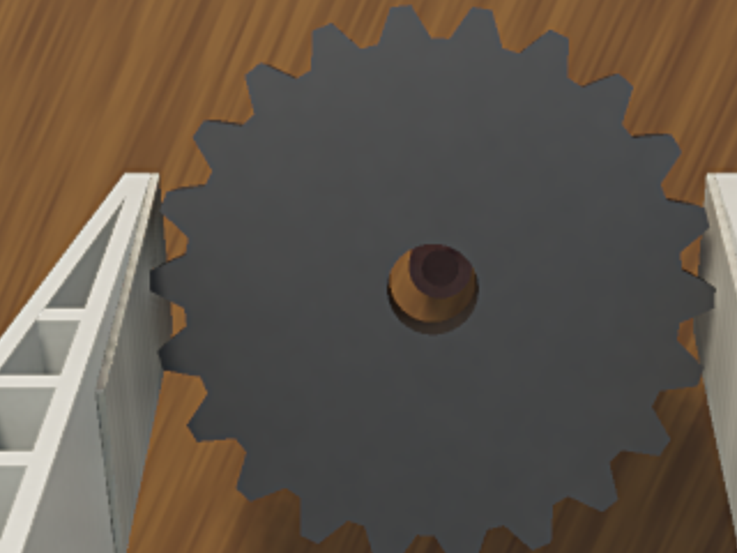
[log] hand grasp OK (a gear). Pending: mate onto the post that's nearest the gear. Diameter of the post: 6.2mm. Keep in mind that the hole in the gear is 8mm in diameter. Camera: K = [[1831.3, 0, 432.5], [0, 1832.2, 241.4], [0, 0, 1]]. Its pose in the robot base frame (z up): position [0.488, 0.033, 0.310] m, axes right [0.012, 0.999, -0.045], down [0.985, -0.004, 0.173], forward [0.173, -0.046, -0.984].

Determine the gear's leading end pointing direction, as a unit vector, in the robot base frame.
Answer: [0.10, -0.05, -0.99]
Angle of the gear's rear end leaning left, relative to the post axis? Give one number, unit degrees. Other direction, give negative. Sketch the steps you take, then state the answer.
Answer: Leading end at (432, 279)
10 mm back along its center line: (432, 289)
If it were straight, that would be at (433, 289)
The difference has a component of 0.0 px left
At about 11.54 px/mm, that's 0.0 / 11.54 = 0.0 mm
Its rear end leans asin(0.0 / 10) = 0° that way
So: 0
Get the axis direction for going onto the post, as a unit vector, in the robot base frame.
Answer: [0.10, -0.05, -0.99]
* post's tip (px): (440, 268)
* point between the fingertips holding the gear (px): (432, 253)
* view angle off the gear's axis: 5°
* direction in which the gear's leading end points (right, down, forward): [0.00, -0.07, 1.00]
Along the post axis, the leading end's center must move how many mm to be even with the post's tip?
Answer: Can't tell exactly when looking along the axis: about 4 to 23 mm. A side view would settle it.
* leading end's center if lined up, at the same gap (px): (440, 278)
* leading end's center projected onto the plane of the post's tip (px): (432, 269)
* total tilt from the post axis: 0°
